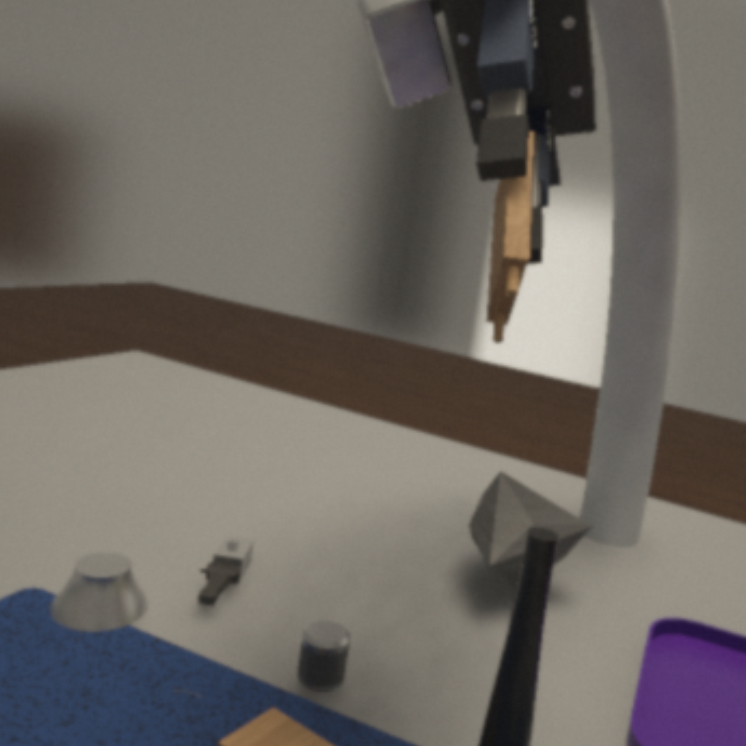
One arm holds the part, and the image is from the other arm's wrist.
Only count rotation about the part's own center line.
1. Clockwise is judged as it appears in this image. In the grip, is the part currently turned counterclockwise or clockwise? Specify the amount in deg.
20° clockwise
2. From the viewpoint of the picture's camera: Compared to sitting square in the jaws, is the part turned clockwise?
Yes
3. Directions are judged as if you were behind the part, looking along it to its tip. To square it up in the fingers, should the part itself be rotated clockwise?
Yes
